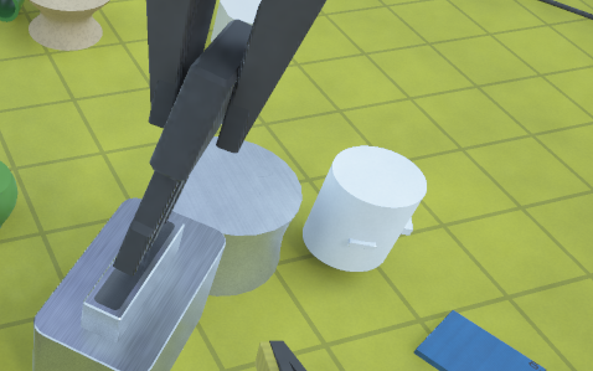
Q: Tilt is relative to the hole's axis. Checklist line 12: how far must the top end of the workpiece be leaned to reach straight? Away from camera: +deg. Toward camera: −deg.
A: -10°
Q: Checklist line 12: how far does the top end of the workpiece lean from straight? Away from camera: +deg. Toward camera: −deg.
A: 10°
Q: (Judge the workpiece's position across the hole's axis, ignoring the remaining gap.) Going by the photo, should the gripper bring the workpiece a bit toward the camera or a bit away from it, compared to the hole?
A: A bit toward the camera, 3.0 mm.
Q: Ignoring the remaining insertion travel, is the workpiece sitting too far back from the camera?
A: Yes.
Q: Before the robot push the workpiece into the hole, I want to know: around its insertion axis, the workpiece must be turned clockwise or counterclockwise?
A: Clockwise
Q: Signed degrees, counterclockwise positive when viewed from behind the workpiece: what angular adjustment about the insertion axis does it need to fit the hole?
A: -4
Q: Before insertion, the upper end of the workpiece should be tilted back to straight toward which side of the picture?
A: Left
